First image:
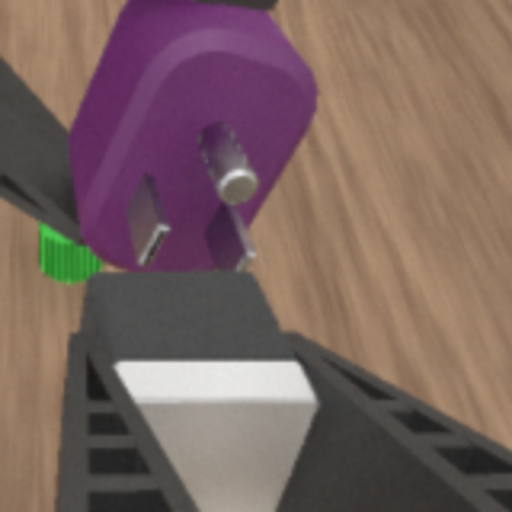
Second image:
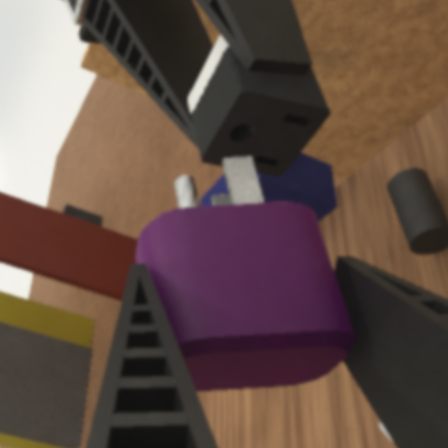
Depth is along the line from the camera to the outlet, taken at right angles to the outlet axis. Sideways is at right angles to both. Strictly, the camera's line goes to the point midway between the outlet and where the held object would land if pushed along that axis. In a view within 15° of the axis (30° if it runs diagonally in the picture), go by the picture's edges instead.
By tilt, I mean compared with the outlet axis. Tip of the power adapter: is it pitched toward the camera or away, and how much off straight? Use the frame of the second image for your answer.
Toward, 5°
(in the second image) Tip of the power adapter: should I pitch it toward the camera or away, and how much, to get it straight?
Away, 5°
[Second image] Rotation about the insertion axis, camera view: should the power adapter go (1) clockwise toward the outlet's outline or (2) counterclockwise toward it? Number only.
1
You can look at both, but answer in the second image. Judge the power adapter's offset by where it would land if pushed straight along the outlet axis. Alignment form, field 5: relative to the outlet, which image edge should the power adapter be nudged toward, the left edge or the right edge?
Right edge
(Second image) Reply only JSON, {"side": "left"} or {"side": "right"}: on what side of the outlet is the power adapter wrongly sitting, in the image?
{"side": "left"}
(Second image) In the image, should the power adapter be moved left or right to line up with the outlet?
Right
